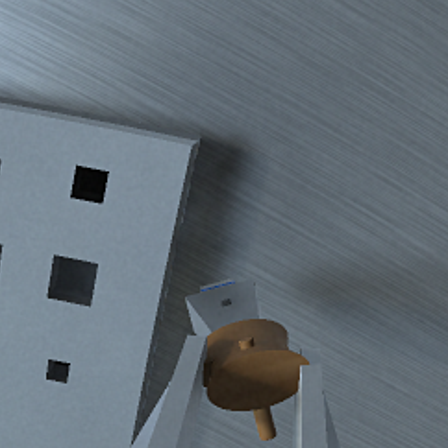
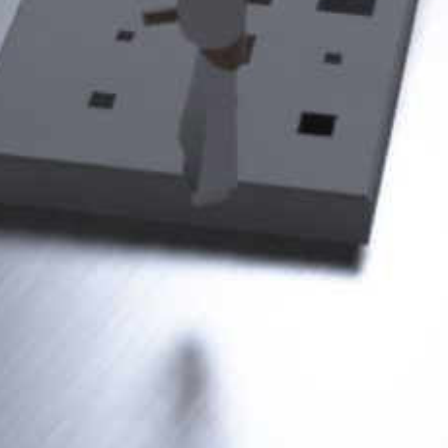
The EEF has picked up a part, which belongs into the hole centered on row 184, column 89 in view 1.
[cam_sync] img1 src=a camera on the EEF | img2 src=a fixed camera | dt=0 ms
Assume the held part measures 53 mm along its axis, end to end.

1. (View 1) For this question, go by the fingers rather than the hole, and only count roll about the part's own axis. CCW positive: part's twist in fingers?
+19.5°

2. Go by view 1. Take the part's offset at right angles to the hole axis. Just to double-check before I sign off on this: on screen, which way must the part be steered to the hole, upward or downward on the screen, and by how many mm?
Upward, 20 mm

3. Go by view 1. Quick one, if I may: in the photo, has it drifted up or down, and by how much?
Down, 20 mm

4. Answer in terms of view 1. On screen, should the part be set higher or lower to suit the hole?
higher

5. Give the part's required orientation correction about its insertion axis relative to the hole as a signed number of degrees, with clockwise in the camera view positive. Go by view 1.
26.2°

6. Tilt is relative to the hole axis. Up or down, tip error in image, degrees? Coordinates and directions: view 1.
Down 4.4°

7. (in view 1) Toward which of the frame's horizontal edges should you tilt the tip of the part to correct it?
Toward the top edge

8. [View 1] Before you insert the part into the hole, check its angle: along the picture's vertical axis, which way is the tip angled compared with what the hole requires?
Down

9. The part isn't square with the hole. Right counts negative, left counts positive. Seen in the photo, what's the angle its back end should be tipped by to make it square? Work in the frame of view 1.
7.2°

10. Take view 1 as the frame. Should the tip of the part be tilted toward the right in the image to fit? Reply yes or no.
yes

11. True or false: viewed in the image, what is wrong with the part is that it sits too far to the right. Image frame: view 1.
True
